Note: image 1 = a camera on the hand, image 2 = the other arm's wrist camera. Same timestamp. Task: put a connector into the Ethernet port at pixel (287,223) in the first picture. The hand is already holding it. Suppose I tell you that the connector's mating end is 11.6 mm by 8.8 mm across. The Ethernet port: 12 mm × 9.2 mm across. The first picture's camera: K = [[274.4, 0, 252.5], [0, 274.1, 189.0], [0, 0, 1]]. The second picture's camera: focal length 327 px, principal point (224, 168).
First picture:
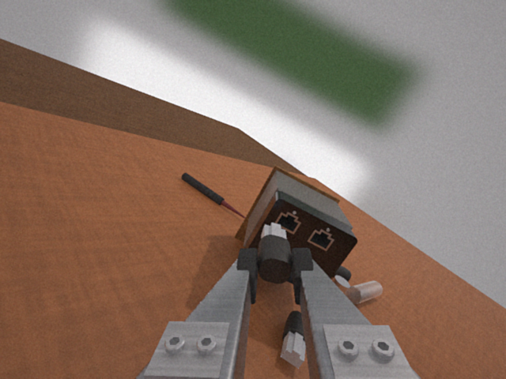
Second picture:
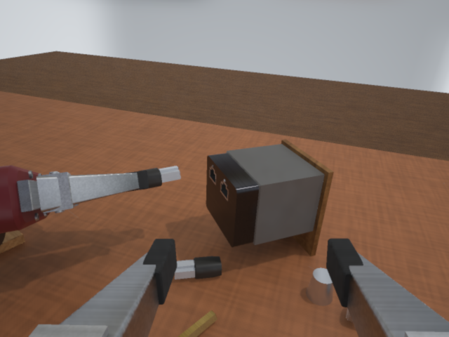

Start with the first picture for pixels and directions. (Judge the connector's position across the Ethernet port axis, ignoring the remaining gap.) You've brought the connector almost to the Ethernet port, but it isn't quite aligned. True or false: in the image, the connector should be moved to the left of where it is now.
False
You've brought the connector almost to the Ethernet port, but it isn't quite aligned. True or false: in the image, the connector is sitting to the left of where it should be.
True
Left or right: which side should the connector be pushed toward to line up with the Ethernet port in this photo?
right
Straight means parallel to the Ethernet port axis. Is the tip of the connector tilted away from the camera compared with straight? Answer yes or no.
no
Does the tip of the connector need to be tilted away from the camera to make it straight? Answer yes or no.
yes
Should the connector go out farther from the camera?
Yes
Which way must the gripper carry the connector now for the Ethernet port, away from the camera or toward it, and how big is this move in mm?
Away from the camera, 6.5 mm.
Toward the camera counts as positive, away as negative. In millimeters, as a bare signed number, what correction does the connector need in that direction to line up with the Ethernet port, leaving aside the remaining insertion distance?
-6.5
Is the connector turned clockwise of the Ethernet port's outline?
No.
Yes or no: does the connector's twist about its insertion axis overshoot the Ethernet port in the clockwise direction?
No
